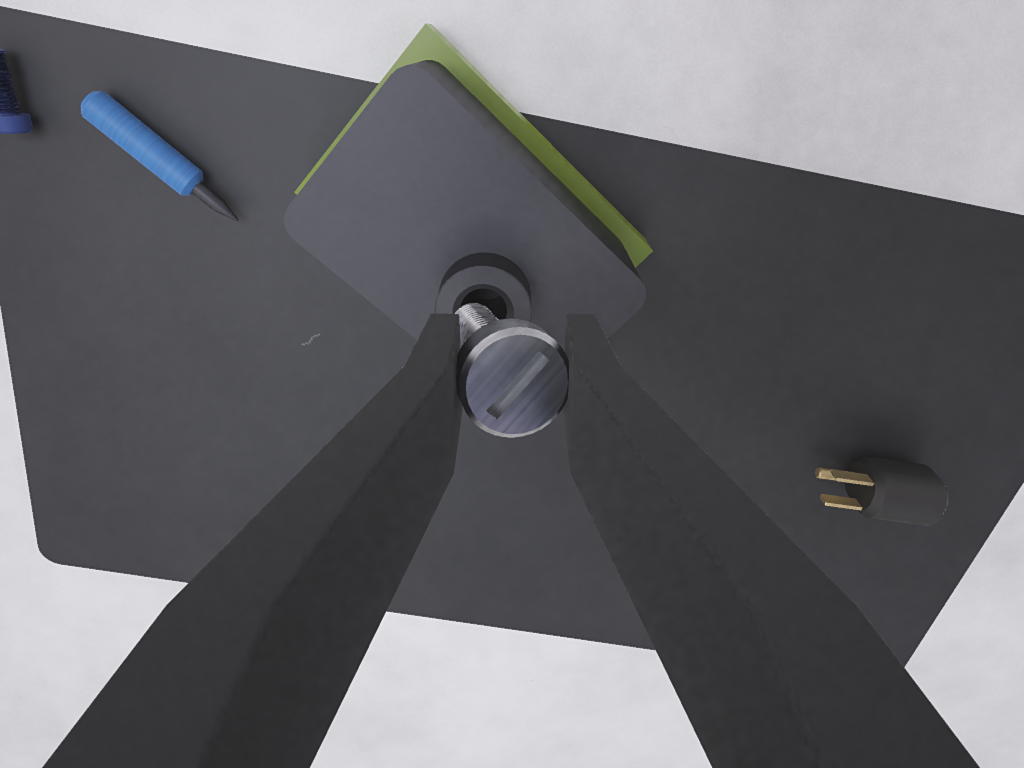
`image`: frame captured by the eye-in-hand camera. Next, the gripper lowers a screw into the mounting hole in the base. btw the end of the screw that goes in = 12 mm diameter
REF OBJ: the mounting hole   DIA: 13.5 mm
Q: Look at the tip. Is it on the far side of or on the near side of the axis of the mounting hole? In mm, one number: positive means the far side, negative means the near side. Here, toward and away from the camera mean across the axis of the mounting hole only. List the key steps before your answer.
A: Tip at (472, 324), mounting hole at (483, 313)
Gap along the axis ≈ 13.4 mm
Pushed straight in, it lands at (474, 306)
Its miss has a component of 5.9 px to the near side
Scale that way ≈ 3.32 px/mm
Offset = 5.9 / 3.32 = 1.8 mm
Final answer: -1.8
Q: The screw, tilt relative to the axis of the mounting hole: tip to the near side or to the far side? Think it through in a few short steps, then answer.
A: Tip at (472, 324)
50 mm back along its center line: (516, 383)
If it were straight, that would be at (458, 419)
The difference has a component of 38.1 px to the near side
At about 4.45 px/mm, that's 38.1 / 4.45 = 8.6 mm
Its tail end leans asin(8.6 / 50) = 10° that way, so its tip points to the far side
Final answer: Far side
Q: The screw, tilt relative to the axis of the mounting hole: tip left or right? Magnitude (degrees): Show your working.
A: Tip at (472, 324)
50 mm back along its center line: (516, 383)
If it were straight, that would be at (458, 419)
The difference has a component of 52.1 px right
At about 5.06 px/mm, that's 52.1 / 5.06 = 10.3 mm
Its tail end leans asin(10.3 / 50) = 12° that way, so its tip points left
Final answer: 12° left
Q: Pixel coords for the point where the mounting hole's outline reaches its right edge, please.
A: (506, 316)
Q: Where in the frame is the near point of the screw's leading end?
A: (474, 302)
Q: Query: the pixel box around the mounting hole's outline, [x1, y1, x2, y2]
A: [459, 291, 506, 335]
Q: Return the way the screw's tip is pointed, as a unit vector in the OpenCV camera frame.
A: [-0.22, -0.31, 0.93]
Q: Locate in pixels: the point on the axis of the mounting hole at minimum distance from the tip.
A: (481, 331)
